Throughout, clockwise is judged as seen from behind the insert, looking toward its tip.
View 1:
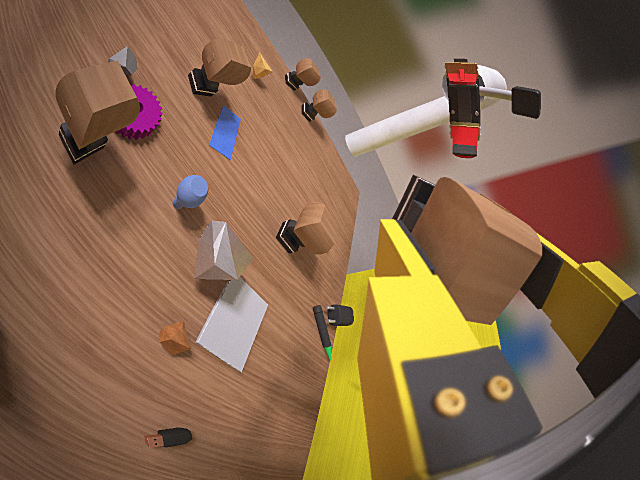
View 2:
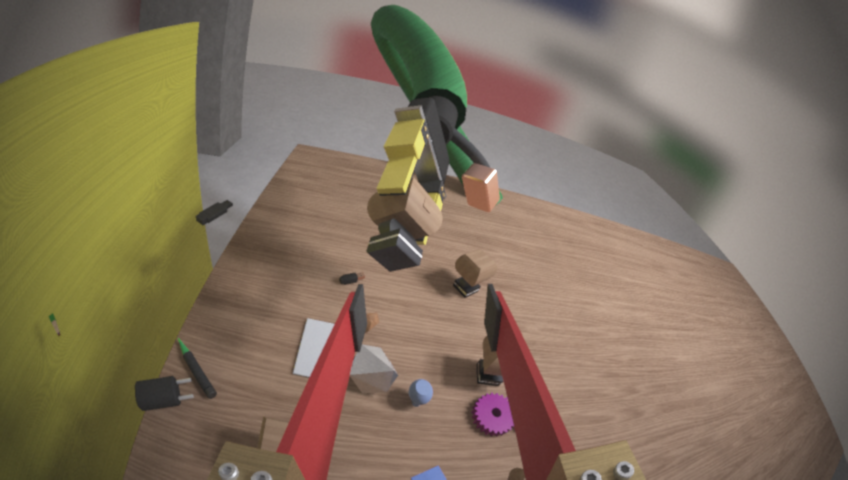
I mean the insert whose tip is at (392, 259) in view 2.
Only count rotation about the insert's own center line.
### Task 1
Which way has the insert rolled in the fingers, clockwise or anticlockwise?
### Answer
Clockwise
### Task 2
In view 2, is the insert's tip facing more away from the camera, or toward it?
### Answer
Toward
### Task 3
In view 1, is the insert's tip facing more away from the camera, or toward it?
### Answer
Away
